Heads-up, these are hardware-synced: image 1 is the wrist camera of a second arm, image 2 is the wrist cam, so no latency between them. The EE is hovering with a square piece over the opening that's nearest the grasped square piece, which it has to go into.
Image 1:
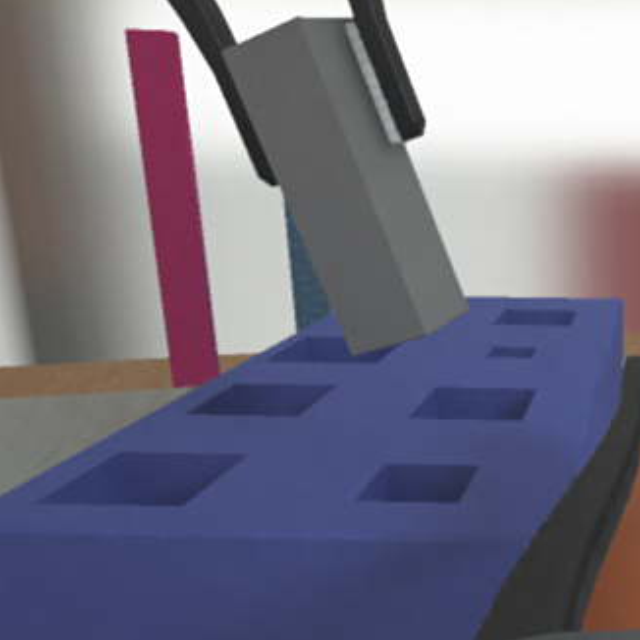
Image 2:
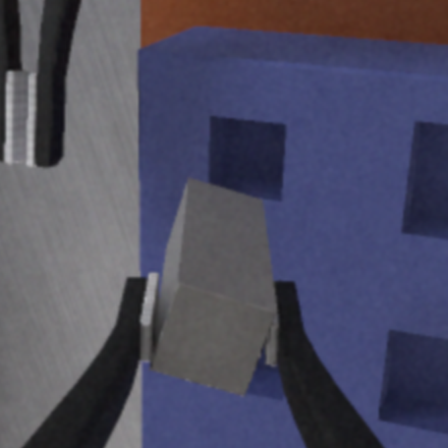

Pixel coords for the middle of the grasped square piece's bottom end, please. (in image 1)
[412, 333]

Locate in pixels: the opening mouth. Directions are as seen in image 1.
[420, 482]

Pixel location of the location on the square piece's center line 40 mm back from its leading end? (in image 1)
[313, 90]

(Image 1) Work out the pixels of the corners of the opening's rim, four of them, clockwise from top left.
[385, 463], [480, 465], [458, 503], [353, 501]

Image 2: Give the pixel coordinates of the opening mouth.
[246, 158]

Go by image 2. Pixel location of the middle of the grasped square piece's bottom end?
[214, 223]

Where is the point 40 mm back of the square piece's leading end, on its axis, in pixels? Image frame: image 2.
[212, 315]

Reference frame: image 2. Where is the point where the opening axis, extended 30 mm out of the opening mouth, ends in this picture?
[196, 202]

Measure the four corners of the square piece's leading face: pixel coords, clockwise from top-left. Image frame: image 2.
[188, 177], [262, 199], [238, 267], [166, 246]

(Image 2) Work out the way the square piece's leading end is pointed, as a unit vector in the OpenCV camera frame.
[0.02, -0.43, 0.90]

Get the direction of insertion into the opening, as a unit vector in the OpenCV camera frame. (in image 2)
[0.34, -0.40, 0.85]

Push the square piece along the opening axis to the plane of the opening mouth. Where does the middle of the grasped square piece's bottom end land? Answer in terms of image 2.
[251, 186]

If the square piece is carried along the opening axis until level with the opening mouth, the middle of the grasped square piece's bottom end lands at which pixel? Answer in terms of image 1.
[421, 469]

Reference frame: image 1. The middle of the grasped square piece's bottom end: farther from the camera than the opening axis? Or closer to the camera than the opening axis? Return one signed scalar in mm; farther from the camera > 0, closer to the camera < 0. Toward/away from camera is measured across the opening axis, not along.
6.1

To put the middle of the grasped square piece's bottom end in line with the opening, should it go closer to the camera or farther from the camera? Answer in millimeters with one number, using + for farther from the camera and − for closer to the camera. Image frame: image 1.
-6.1

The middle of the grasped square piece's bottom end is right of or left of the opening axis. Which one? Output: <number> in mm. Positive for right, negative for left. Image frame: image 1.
0.3

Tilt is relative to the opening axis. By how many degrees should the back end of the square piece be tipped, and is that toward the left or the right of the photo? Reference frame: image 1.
18.3°, toward the right.

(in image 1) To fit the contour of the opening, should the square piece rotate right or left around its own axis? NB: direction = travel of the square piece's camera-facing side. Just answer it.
right

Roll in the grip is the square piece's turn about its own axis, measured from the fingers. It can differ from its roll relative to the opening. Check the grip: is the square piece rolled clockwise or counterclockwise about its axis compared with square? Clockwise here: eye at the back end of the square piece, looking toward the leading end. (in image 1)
clockwise

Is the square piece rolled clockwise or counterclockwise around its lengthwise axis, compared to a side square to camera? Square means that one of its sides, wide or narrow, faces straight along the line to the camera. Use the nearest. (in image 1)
clockwise
